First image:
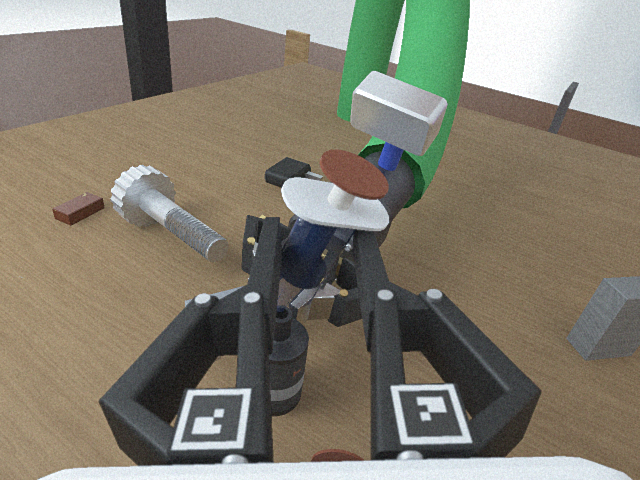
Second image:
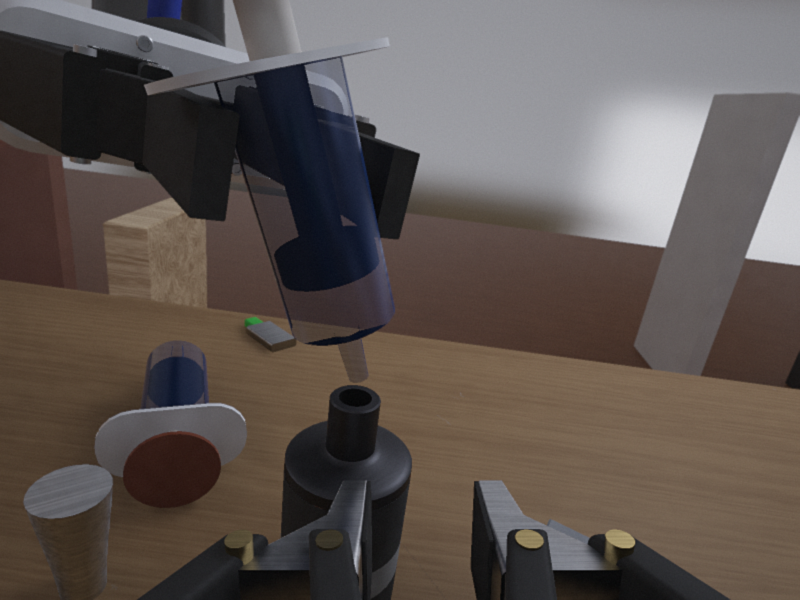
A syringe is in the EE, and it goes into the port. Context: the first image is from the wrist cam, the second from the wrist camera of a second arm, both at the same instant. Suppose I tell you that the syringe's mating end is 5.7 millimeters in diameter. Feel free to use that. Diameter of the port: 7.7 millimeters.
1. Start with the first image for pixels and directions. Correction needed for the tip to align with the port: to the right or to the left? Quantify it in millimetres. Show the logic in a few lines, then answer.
Tip at (279, 308), port at (280, 313)
Gap along the axis ≈ 4.4 mm
Pushed straight in, it lands at (278, 314)
Its miss has a component of 2.2 px to the left
Scale that way ≈ 2.07 px/mm
Offset = 2.2 / 2.07 = 1.1 mm
So: right, 1.1 mm

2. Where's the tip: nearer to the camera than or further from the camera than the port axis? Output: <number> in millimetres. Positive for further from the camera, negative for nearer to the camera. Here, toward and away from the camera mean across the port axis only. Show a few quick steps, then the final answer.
The first image: tip at (279, 308), port at (280, 313)
The second image: tip at (358, 377), port at (355, 397)
Let g be the gap along the axis, d the offset away from the first image's camera, and s the offset to the right in the first image
s ≈ -1.1 mm
In the first image it looks 2.2 mm out along the axis: 0.71 g + 0.7 d = 2.2
In the second image it looks 4.7 mm out along the axis: 0.85 g - 0.46 d - 0.26 s = 4.7
Solving: g = 4.5 mm, d = -1.4 mm
So: -1.4

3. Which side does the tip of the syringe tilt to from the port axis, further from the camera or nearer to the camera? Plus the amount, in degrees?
further, 6°

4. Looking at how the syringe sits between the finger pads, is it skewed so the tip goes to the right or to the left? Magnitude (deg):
left, 24°

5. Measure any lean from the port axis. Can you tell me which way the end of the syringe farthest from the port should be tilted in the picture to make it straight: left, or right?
Left

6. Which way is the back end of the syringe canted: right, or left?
It's canted right.
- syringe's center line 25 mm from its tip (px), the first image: (298, 274)
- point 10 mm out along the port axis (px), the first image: (282, 297)
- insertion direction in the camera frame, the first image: [-0.11, 0.82, 0.57]
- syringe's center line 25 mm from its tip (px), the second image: (333, 278)
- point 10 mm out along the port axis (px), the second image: (359, 359)
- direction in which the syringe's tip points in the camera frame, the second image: [0.18, 0.89, 0.43]
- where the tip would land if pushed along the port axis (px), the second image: (357, 393)
